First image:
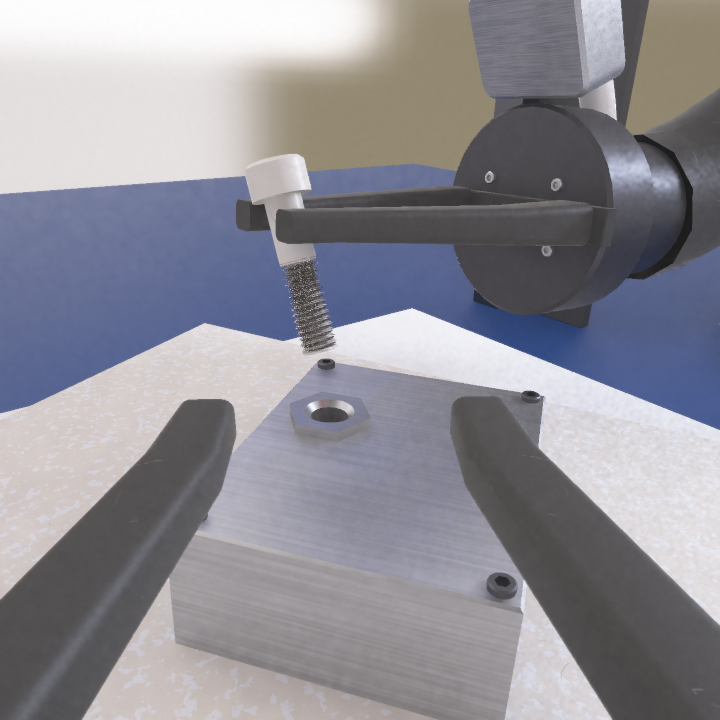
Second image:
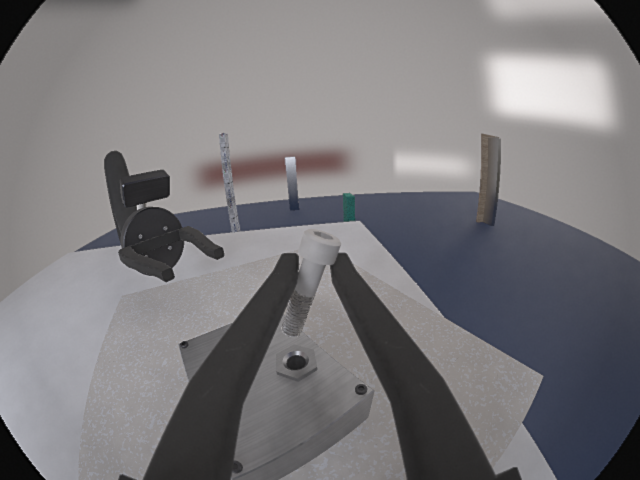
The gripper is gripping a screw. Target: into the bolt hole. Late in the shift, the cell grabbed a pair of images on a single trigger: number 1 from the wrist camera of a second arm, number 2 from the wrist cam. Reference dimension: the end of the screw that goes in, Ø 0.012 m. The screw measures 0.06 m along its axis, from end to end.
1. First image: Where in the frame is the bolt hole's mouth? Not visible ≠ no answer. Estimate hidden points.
(329, 410)
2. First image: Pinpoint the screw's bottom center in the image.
(320, 350)
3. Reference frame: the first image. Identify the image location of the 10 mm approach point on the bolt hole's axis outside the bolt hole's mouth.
(330, 383)
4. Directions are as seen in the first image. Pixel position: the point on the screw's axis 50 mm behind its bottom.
(281, 193)
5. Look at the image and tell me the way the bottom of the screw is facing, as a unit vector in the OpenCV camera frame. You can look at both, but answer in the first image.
[0.23, 0.96, 0.14]
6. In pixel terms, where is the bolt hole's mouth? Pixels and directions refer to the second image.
(295, 360)
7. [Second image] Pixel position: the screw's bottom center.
(291, 330)
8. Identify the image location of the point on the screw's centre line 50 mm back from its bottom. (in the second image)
(317, 253)
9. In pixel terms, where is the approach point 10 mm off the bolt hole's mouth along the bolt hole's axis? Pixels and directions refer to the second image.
(293, 350)
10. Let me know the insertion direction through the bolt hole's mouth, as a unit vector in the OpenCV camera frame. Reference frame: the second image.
[0.06, 0.93, 0.36]
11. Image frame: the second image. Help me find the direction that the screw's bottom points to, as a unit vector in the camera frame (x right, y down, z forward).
[-0.31, 0.91, 0.27]
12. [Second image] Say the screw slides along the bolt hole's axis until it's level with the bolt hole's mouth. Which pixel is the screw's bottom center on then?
(295, 355)
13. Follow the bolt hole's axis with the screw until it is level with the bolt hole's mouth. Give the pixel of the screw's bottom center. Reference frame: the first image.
(319, 413)
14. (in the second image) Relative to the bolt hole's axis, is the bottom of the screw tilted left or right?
Left
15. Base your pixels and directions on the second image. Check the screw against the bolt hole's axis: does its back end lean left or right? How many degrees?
Right, 22°
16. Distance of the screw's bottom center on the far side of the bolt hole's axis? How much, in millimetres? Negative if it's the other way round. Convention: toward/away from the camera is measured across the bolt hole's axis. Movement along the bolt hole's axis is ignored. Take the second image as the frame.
4
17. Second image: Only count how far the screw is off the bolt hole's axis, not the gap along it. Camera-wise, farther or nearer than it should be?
Farther
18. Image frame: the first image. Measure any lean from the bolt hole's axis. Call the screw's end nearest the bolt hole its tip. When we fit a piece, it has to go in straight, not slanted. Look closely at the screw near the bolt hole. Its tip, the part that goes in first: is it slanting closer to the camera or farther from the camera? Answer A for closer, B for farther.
A
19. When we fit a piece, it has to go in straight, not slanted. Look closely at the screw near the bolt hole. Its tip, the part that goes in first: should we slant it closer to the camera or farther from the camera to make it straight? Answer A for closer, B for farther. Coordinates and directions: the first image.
B
